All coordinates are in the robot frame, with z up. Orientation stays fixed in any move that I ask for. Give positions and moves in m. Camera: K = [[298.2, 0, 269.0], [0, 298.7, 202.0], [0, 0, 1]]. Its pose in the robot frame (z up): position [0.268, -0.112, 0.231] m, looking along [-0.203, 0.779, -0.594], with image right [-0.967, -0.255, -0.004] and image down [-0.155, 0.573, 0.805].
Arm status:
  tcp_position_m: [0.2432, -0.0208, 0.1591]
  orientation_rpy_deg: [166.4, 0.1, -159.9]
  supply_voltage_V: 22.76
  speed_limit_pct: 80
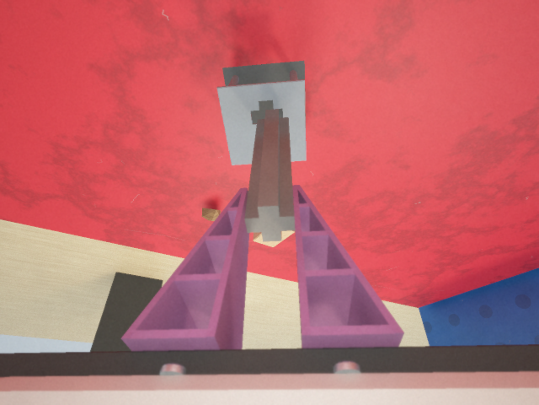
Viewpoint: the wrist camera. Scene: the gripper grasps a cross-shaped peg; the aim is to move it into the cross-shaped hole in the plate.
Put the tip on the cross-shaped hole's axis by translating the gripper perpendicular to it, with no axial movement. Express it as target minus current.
[0.0041, -0.0001, -0.0004]

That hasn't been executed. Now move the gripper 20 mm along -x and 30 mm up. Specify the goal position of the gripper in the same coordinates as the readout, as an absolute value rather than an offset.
[0.2232, -0.0208, 0.1891]
